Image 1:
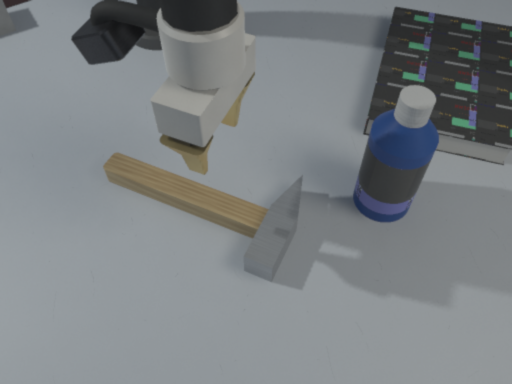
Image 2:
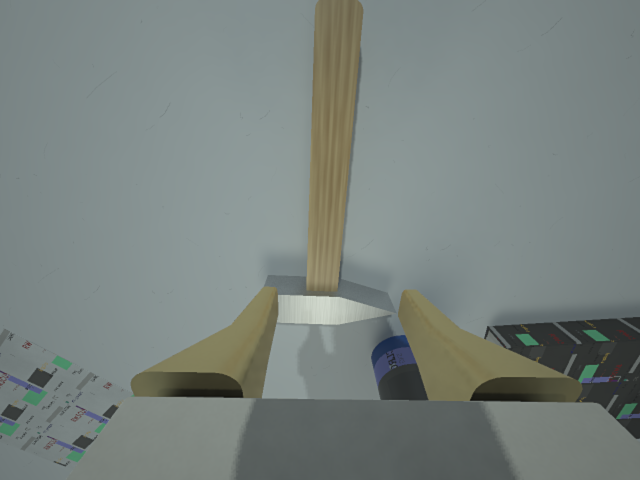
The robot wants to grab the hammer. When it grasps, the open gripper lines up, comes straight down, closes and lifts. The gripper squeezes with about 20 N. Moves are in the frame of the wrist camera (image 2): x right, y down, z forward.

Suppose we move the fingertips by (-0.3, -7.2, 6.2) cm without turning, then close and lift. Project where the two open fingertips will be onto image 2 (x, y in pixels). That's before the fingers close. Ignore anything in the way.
(289, 172) and (364, 174)

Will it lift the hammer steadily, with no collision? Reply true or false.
false

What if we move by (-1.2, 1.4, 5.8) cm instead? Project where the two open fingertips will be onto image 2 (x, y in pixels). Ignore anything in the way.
(274, 299) and (352, 300)

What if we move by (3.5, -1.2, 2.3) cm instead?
(353, 266) and (452, 268)
